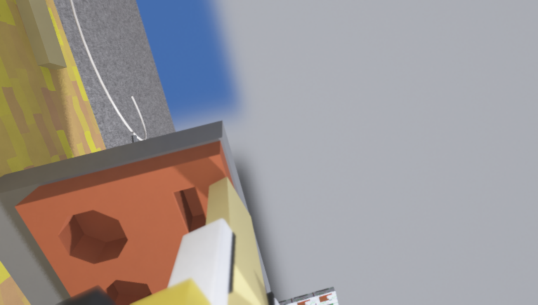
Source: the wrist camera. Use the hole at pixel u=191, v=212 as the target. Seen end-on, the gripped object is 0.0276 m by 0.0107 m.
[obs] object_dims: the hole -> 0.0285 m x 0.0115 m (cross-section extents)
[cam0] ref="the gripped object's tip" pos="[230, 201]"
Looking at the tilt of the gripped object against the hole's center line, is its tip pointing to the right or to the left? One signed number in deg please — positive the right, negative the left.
0

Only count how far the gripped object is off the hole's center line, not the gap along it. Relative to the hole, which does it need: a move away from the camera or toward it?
away

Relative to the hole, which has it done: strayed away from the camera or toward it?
toward

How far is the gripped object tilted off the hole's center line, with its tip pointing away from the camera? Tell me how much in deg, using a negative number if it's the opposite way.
5

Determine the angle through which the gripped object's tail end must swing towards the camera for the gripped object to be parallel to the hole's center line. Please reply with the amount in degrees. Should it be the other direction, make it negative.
-5

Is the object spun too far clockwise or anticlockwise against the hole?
anticlockwise

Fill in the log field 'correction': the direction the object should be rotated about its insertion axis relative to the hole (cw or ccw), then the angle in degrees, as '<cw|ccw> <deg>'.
cw 13

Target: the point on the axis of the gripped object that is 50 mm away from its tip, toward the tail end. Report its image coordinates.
[234, 256]

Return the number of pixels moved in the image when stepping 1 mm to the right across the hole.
1.9

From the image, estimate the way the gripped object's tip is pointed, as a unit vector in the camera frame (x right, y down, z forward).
[-0.15, -0.28, 0.95]

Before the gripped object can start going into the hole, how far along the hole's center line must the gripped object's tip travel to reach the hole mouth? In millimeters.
3 mm

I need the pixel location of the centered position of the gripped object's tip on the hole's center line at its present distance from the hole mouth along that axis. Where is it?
[191, 214]

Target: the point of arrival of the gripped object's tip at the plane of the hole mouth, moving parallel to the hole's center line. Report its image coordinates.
[230, 199]
